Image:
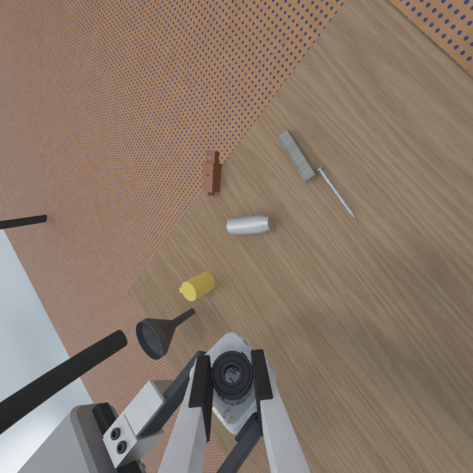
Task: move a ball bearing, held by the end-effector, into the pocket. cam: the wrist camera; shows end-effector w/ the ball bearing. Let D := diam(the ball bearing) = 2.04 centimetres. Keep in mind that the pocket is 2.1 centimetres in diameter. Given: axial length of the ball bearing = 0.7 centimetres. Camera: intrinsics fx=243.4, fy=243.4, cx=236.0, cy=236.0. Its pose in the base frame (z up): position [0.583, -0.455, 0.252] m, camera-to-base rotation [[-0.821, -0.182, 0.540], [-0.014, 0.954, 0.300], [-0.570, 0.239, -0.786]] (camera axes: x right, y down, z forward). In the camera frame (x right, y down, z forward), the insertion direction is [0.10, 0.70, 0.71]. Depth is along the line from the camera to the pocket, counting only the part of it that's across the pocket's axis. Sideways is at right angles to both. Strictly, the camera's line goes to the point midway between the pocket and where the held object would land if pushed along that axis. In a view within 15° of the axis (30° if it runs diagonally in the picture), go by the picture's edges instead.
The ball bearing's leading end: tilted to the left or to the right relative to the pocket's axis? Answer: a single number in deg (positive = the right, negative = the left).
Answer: 0
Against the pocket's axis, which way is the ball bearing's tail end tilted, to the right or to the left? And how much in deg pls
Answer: 0 deg
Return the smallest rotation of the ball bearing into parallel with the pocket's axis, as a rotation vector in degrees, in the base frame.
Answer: [3, 2, 5]
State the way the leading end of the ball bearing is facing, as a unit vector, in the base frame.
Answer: [0.27, 0.83, -0.49]
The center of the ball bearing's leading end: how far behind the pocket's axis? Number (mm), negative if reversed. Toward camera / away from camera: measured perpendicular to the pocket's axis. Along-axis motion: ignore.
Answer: 0.1
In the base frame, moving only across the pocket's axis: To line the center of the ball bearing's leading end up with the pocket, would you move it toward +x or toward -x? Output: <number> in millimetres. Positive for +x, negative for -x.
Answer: -0.1
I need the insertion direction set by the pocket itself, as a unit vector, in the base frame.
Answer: [0.18, 0.88, -0.45]
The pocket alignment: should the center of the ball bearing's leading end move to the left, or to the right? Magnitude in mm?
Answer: 0.1 mm right
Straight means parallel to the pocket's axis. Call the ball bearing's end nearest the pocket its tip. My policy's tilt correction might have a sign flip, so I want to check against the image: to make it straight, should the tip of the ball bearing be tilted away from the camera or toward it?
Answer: The tip should be tilted toward the camera.
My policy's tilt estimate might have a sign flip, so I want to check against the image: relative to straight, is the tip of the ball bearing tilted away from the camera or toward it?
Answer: The tip is tilted away from the camera.
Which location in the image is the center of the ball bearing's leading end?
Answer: [232, 376]
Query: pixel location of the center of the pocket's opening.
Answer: [234, 380]
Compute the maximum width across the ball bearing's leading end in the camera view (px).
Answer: 46
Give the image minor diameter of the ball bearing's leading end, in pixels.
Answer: 40
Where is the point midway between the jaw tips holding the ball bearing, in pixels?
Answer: [231, 368]
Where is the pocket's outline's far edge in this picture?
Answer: [227, 360]
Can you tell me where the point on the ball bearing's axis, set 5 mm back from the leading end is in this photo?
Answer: [232, 374]
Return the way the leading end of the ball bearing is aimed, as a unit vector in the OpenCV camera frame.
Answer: [0.05, 0.63, 0.78]
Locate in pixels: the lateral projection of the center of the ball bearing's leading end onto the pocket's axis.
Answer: [232, 376]
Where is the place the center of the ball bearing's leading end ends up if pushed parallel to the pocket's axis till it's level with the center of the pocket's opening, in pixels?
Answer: [234, 380]
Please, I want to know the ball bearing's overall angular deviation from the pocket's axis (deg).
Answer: 6
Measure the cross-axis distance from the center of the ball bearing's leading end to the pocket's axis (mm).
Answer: 0.1
